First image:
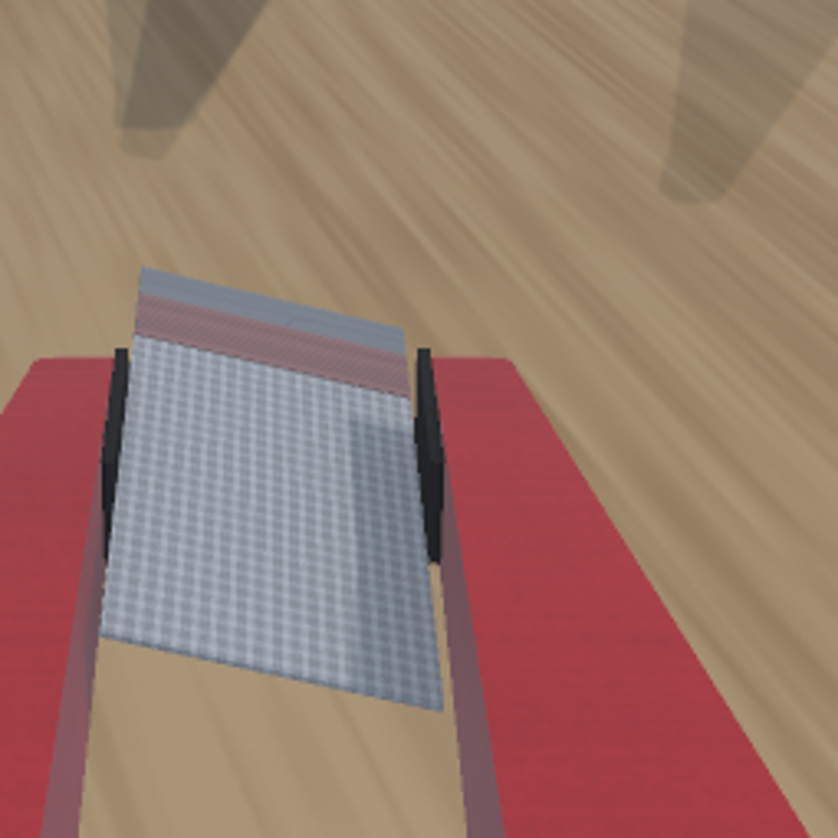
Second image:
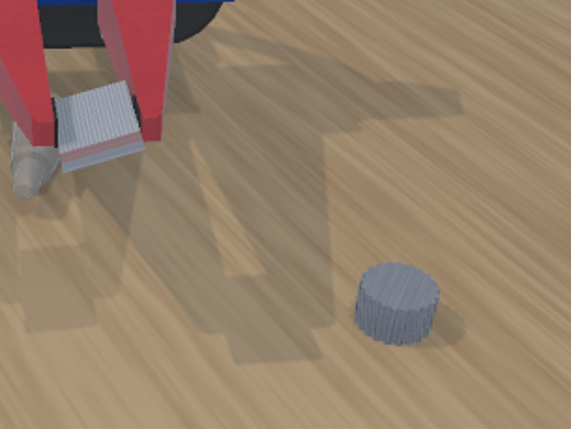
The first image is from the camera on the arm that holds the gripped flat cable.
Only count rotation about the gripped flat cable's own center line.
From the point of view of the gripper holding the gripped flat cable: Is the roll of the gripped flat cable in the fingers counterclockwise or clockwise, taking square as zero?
Clockwise
